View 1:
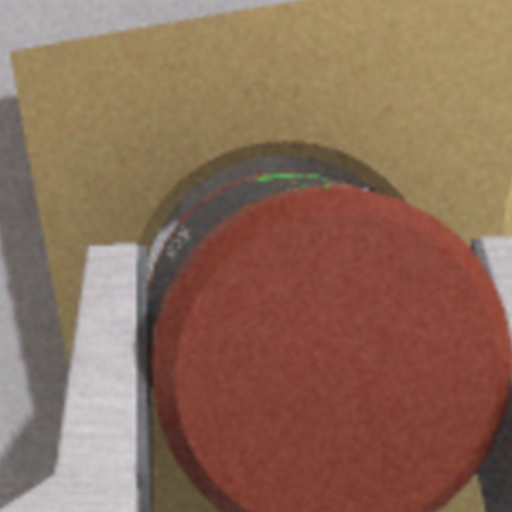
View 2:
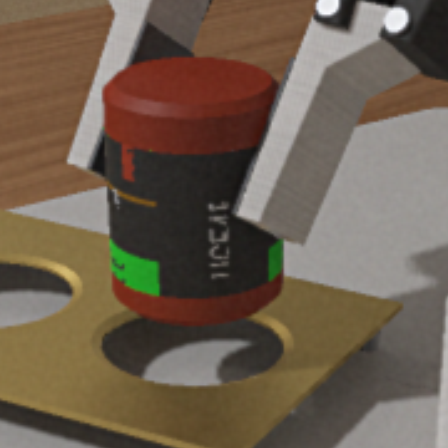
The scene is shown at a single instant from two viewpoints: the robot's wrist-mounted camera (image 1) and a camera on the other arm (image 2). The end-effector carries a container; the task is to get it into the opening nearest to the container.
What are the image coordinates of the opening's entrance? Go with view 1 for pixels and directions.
(284, 296)

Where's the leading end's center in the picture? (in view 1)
(282, 309)

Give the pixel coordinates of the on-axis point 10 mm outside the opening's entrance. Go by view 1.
(291, 310)

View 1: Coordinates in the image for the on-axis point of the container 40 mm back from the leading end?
(331, 366)

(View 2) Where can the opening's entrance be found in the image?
(193, 340)

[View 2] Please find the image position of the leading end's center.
(198, 293)

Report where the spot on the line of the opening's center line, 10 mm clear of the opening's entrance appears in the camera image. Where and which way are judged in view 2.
(194, 297)

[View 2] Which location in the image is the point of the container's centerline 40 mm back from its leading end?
(193, 107)

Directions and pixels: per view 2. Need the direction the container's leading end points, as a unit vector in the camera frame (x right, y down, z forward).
[-0.04, 0.91, 0.42]

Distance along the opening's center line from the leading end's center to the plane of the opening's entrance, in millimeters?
11.4 mm

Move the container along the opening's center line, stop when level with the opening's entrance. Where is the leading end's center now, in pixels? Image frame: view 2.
(197, 343)

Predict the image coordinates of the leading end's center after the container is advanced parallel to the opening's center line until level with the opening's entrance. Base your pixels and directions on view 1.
(274, 294)

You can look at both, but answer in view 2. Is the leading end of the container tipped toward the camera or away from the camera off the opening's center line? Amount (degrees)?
Away, 1°

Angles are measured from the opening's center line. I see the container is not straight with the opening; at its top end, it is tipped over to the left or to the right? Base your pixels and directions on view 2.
It is tipped to the left.

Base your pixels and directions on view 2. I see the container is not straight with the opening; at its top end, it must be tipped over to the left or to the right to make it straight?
It must be tipped to the right.

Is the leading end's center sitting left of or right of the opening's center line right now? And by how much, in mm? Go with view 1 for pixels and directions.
Left, 1.3 mm

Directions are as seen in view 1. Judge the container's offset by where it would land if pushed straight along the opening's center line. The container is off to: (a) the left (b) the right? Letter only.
a

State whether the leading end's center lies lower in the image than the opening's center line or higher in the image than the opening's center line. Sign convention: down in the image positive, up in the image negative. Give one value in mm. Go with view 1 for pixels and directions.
-0.3
